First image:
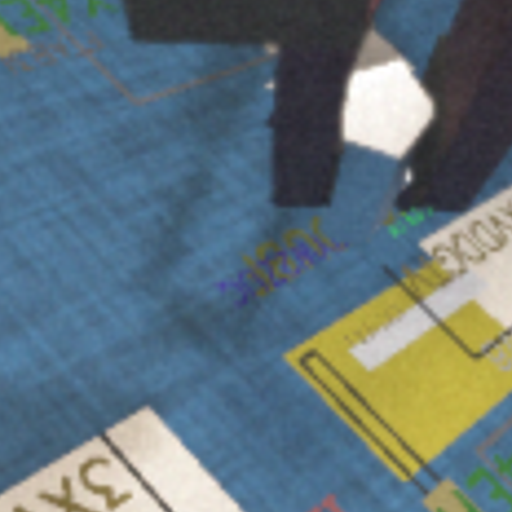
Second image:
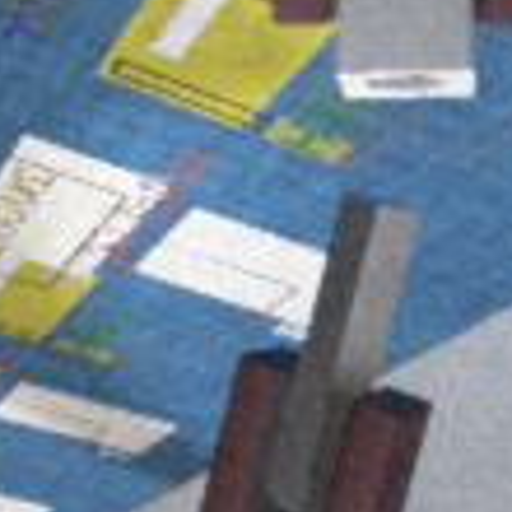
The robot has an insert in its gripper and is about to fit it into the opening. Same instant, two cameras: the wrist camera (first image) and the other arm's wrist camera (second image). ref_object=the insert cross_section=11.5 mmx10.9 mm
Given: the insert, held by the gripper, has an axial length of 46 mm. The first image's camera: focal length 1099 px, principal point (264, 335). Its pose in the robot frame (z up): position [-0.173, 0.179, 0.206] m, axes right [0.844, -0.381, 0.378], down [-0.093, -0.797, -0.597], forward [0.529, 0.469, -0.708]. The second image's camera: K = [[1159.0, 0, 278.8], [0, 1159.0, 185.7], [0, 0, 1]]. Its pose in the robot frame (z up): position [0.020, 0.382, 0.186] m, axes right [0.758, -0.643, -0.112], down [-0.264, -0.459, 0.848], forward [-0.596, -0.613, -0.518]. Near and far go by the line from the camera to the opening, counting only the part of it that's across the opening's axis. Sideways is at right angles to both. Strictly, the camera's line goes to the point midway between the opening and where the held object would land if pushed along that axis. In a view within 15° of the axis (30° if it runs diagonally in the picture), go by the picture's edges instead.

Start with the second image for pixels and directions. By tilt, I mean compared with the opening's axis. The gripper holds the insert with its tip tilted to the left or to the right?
The tip is tilted to the right.
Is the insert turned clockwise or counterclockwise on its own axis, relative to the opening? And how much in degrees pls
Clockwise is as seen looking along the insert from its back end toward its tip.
18° counterclockwise
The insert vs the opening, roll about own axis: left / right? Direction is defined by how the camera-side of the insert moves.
Left
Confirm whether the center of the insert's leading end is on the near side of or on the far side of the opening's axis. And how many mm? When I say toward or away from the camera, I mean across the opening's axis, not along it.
24.0 mm to the far side
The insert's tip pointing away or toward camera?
toward
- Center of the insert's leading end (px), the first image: (350, 213)
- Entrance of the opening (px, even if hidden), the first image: (384, 126)
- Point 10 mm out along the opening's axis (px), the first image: (409, 103)
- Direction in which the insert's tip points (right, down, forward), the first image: [-0.01, 0.15, 0.99]
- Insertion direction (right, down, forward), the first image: [-0.32, 0.21, 0.92]
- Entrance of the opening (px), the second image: (407, 85)
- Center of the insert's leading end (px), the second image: (382, 200)
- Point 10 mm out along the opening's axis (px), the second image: (407, 165)
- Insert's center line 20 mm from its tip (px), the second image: (347, 333)
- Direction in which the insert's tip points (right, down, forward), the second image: [0.25, -0.96, -0.10]
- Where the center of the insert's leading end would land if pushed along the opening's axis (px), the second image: (382, 117)
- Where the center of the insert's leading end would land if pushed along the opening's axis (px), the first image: (322, 235)
